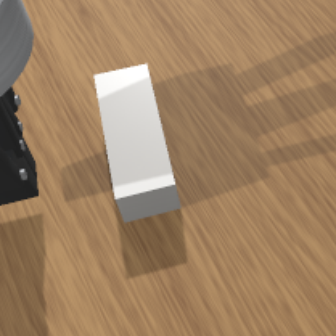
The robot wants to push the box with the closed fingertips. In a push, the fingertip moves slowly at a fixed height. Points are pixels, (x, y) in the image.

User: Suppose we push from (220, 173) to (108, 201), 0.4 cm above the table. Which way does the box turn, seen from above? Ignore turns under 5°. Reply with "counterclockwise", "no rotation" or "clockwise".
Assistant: clockwise
